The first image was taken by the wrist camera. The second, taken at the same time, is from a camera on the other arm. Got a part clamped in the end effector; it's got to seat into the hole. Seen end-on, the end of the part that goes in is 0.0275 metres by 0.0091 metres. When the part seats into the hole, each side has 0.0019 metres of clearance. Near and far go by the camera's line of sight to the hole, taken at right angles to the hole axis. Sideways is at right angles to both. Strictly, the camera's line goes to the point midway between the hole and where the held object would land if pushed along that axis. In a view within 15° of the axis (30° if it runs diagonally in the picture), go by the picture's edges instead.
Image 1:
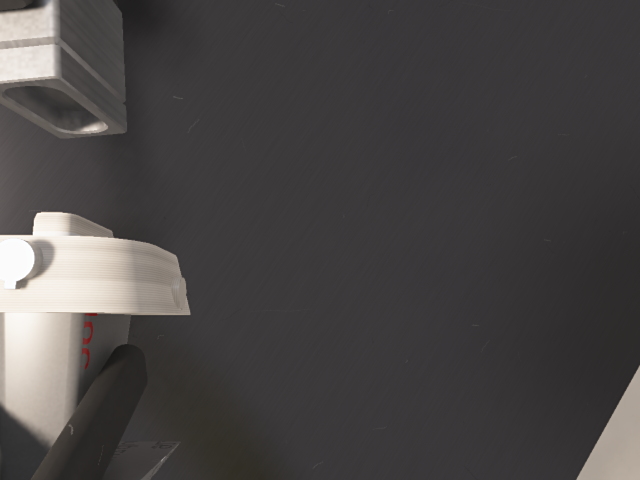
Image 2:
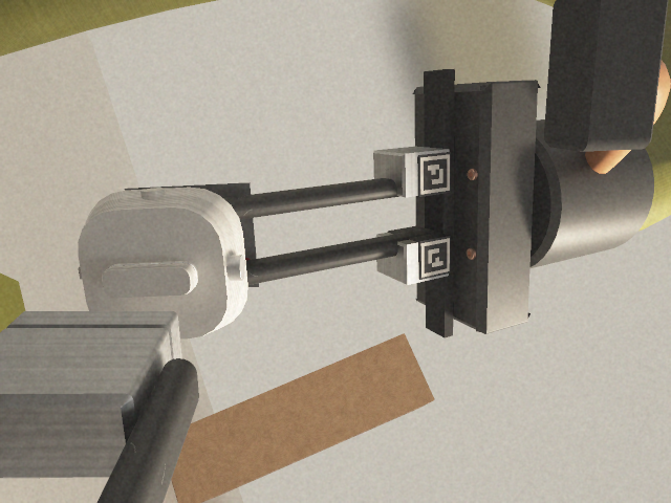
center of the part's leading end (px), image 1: (77, 223)
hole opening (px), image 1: (59, 112)
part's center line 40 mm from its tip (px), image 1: (65, 398)
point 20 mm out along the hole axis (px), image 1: (62, 191)
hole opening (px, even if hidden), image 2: (105, 345)
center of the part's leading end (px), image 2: (146, 282)
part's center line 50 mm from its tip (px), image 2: (190, 241)
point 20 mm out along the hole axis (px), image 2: (130, 310)
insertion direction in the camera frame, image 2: [0.02, 0.34, -0.94]
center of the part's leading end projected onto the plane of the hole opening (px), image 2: (112, 328)
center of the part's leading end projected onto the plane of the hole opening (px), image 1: (74, 107)

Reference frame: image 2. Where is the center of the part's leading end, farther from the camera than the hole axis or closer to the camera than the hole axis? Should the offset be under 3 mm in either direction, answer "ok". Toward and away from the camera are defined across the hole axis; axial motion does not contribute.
closer

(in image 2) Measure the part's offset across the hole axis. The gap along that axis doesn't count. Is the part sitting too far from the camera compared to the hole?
No

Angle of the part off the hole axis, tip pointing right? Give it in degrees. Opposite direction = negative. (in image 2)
-5

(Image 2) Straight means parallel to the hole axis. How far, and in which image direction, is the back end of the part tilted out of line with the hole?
5° to the right

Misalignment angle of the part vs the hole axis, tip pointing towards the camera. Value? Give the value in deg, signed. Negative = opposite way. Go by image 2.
3

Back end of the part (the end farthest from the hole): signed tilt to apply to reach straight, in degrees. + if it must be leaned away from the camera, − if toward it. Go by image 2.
-3°

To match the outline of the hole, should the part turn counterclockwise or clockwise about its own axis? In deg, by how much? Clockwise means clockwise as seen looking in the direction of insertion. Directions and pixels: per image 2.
counterclockwise, 3°
